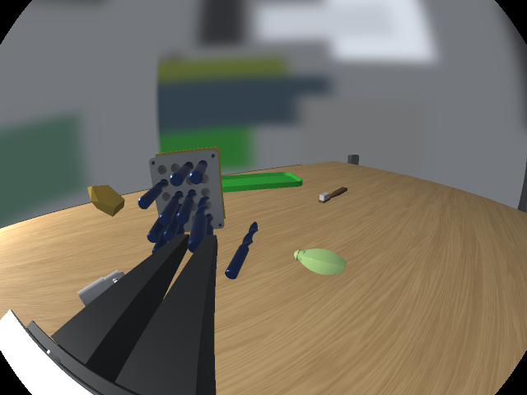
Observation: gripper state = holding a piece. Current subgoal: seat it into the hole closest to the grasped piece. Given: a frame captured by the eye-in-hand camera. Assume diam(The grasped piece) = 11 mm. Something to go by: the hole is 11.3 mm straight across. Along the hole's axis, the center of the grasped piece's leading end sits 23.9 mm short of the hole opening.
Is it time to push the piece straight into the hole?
Yes. It's lined up and straight, so slide it straight in.
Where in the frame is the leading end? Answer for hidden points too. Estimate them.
[204, 198]
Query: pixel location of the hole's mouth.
[205, 192]
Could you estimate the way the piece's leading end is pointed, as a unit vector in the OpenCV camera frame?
[-0.23, -0.31, 0.92]
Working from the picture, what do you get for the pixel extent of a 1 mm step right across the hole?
0.8
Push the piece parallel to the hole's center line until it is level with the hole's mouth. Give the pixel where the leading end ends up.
[205, 192]
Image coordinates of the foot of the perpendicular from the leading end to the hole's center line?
[204, 198]
